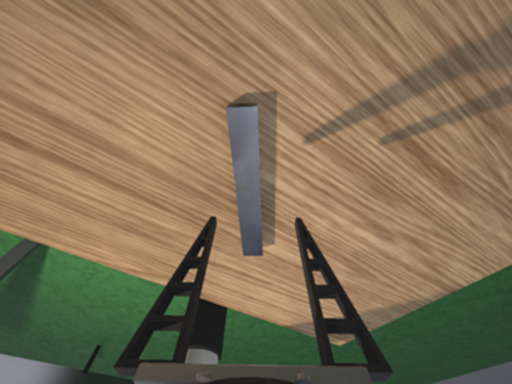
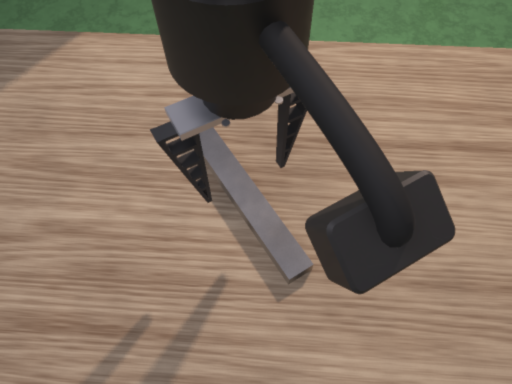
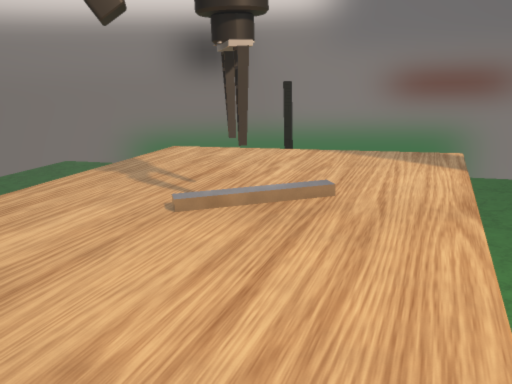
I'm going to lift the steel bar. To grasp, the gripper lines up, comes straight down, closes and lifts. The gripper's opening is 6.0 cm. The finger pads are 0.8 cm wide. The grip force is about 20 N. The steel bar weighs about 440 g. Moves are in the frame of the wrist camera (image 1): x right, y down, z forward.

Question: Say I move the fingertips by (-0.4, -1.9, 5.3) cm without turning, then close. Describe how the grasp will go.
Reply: It's held firmly, and lifts cleanly.

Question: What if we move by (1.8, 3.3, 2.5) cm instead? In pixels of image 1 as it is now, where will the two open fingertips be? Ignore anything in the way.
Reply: (242, 253) and (310, 254)

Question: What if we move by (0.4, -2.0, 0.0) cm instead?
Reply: (222, 193) and (300, 195)

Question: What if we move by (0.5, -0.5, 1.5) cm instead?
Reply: (225, 211) and (297, 212)

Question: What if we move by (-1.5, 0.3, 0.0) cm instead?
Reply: (196, 223) and (275, 225)

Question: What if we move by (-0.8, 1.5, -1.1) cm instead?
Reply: (203, 243) and (287, 244)

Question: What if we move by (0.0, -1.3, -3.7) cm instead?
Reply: (205, 206) and (306, 208)

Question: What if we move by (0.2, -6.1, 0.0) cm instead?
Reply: (219, 140) and (298, 142)
